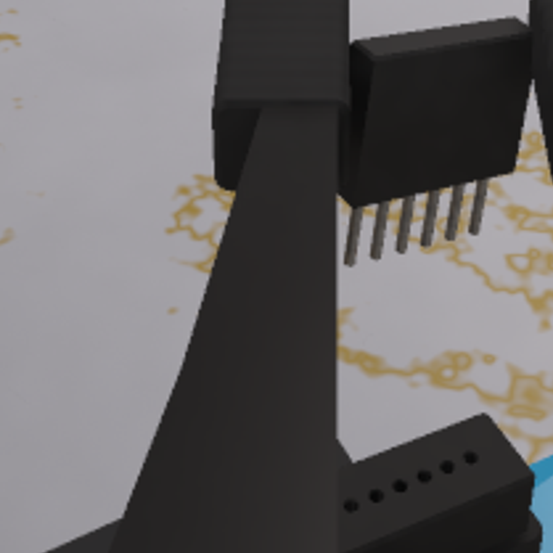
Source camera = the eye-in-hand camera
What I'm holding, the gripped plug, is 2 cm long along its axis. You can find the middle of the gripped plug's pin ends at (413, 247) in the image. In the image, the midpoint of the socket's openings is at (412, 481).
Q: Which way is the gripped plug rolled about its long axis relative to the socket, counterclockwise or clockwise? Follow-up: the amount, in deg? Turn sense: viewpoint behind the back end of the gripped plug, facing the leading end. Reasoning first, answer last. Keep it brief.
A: Across its leading end, its midline runs from (345, 264) to (476, 231)
Matched to the socket, that would run from (342, 261) to (479, 234)
So it's rolled about 4° counterclockwise
Final answer: 4 degrees counterclockwise

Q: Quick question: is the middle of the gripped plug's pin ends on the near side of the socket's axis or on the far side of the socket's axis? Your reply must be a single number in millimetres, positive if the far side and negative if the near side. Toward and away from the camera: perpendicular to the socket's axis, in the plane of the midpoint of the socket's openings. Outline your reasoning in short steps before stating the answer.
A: Leading end at (413, 247), socket at (412, 481)
Gap along the axis ≈ 27.9 mm
Pushed straight in, it lands at (393, 483)
Its miss has a component of 4.2 px to the near side
Scale that way ≈ 8.51 px/mm
Offset = 4.2 / 8.51 = 0.5 mm
Final answer: -0.5

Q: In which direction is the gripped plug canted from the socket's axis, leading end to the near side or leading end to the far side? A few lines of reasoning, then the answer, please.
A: If it were straight, the gripped plug would be seen about 51° from end-on
It's seen about 58° from end-on
Its back end leans 58 - 51 = 7° to the far side, so its leading end points to the near side
Final answer: Near side

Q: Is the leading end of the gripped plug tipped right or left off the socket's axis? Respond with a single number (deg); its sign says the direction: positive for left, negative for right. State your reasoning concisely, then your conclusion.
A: Leading end at (413, 247)
10 mm back along its center line: (430, 142)
If it were straight, that would be at (421, 149)
The difference has a component of 8.7 px right
At about 12.31 px/mm, that's 8.7 / 12.31 = 0.7 mm
Its back end leans asin(0.7 / 10) = 4° that way, so its leading end points left
Final answer: 4

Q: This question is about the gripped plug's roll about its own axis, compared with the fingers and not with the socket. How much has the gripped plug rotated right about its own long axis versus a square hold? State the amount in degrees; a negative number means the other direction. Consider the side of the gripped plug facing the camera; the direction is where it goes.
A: 31

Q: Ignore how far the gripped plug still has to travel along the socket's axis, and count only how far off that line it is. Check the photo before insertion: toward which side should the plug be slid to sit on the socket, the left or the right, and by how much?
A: The right, 1.7 mm

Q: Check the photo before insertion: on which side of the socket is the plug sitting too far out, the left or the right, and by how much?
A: The left, 1.7 mm
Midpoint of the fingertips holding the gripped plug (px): (438, 10)
